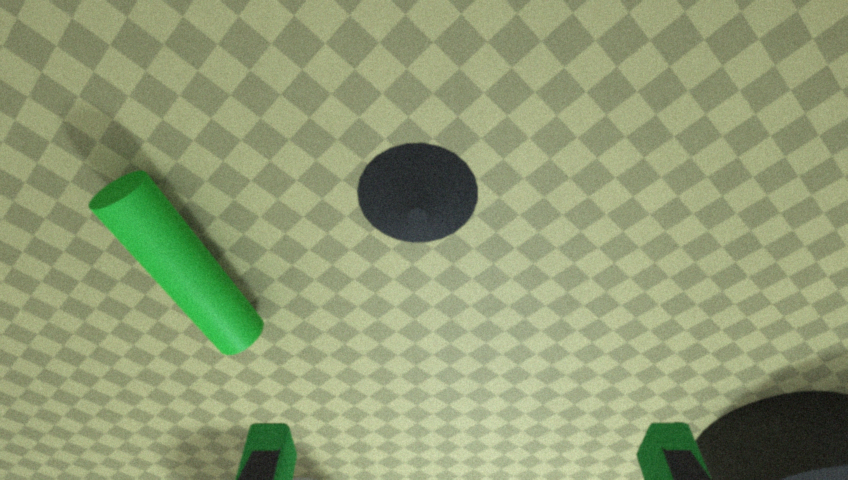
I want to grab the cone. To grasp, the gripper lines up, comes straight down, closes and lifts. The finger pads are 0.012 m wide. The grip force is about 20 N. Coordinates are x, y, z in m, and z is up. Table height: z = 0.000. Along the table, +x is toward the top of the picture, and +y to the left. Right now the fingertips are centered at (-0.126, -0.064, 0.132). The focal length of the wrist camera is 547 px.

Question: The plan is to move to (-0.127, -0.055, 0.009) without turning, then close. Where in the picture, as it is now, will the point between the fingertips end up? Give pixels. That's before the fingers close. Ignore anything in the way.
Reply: (427, 167)

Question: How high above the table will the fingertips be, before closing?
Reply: 0.009 m

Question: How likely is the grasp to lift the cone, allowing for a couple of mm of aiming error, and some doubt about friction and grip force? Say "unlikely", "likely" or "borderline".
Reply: unlikely
